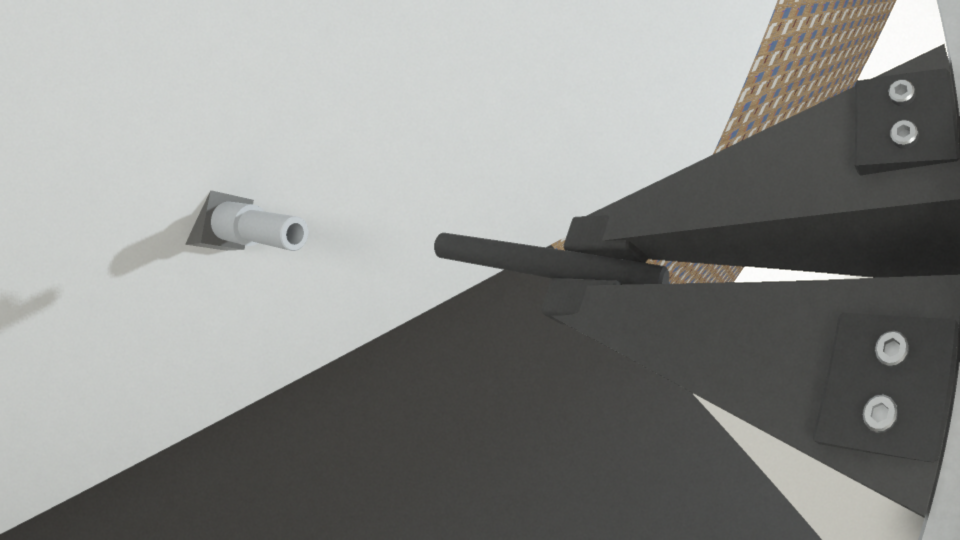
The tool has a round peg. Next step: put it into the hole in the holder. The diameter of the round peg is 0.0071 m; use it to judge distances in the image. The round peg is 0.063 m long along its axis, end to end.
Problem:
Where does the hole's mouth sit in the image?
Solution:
[295, 233]
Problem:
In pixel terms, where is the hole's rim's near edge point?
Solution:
[286, 232]
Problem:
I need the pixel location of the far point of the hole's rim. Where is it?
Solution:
[303, 235]
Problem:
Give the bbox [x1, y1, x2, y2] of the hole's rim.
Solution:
[286, 222, 303, 244]
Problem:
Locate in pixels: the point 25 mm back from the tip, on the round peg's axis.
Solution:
[517, 257]
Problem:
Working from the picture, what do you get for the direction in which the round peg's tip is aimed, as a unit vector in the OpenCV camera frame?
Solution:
[-0.81, -0.15, 0.57]
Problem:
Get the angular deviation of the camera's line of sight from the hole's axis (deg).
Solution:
36°
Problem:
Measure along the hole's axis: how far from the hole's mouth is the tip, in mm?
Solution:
58 mm
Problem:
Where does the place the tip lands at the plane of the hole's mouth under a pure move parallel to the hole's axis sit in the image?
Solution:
[313, 223]
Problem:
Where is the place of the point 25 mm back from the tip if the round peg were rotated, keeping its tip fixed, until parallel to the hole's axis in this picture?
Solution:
[518, 258]
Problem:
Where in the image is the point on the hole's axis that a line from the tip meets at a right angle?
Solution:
[421, 258]
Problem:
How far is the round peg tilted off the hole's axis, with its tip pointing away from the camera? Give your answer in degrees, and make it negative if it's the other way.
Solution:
1
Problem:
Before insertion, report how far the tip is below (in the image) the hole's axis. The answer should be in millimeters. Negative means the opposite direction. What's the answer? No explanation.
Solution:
-4
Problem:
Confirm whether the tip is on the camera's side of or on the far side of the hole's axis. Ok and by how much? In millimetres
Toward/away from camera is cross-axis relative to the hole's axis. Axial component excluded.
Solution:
far side, 7 mm
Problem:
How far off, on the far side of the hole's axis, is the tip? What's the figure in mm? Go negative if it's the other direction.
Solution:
7
